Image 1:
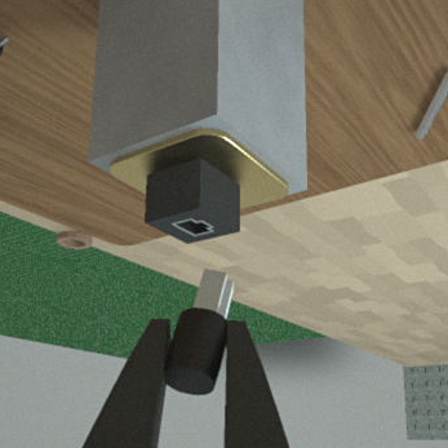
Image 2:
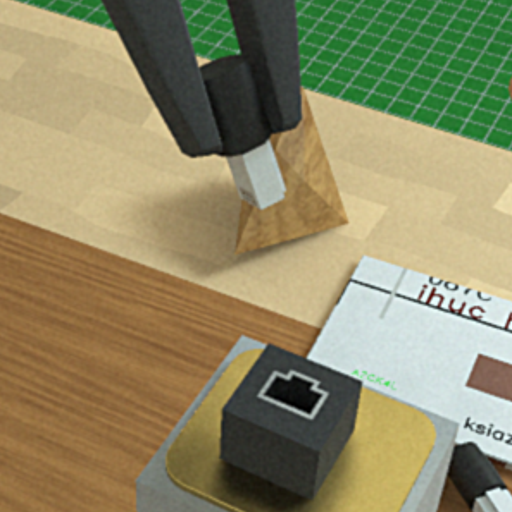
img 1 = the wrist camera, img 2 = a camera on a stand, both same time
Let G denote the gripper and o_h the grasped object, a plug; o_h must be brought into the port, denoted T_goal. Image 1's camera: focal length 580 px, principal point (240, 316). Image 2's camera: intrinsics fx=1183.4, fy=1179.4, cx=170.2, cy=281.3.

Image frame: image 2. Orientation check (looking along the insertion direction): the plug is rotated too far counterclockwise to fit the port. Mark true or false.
False
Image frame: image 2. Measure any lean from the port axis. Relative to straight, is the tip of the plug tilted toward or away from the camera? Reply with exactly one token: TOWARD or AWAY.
TOWARD
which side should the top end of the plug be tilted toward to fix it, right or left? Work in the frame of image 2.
right
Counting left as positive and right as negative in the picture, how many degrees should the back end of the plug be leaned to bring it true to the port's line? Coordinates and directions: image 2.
-22°
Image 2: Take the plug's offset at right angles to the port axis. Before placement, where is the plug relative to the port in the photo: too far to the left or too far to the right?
It's too far to the left.
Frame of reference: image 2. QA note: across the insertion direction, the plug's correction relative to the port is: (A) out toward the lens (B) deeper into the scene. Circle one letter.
A
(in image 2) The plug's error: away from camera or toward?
Away from the camera.
